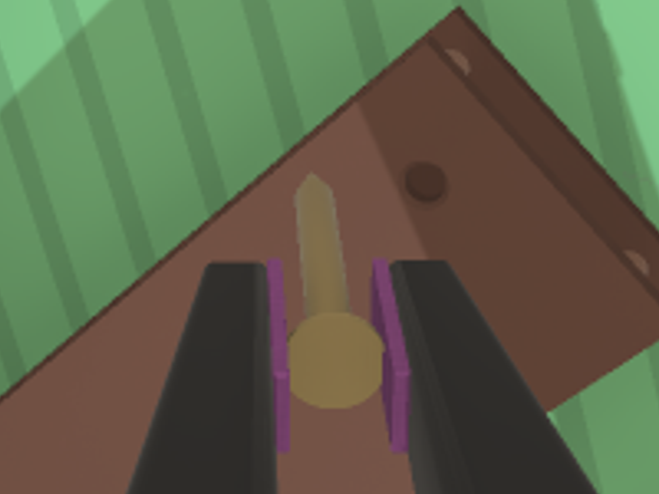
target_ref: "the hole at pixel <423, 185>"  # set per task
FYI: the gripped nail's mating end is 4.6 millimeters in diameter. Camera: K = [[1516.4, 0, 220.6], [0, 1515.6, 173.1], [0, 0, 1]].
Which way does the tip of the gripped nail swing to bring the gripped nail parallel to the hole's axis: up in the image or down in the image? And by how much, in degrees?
2° down
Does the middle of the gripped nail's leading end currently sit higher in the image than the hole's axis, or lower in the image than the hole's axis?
higher
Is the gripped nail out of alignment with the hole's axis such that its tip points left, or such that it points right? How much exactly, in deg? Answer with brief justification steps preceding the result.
Tip at (311, 175)
30 mm back along its center line: (324, 286)
If it were straight, that would be at (229, 270)
The difference has a component of 91.9 px right
At about 9.02 px/mm, that's 91.9 / 9.02 = 10.2 mm
Its rear end leans asin(10.2 / 30) = 20° that way, so its tip points left
=> 20° left
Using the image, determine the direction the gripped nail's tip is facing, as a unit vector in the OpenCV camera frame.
[0.01, -0.39, 0.92]
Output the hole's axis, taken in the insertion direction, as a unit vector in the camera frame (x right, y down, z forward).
[0.35, -0.34, 0.88]
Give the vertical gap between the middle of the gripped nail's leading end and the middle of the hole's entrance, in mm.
6.9
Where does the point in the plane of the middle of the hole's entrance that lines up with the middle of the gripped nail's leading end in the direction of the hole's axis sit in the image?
(327, 157)
